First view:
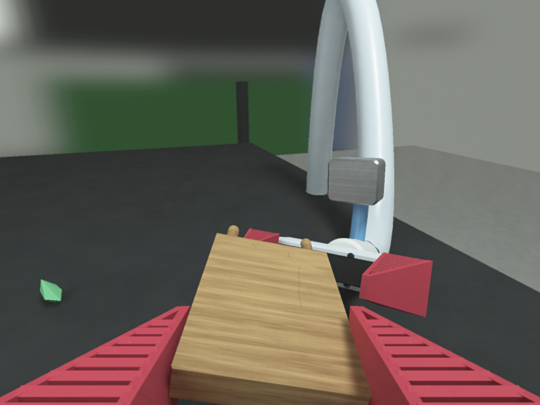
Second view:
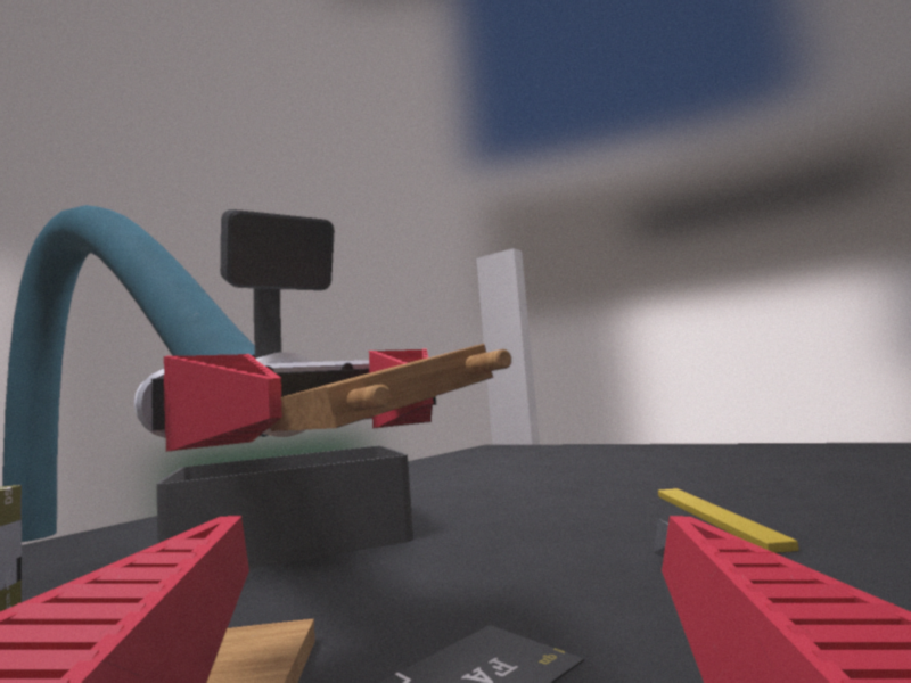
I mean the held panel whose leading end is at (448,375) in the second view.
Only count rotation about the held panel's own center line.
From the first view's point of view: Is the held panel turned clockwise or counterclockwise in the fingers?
Clockwise
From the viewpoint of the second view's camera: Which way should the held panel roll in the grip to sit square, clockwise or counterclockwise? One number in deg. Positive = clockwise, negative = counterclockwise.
+11
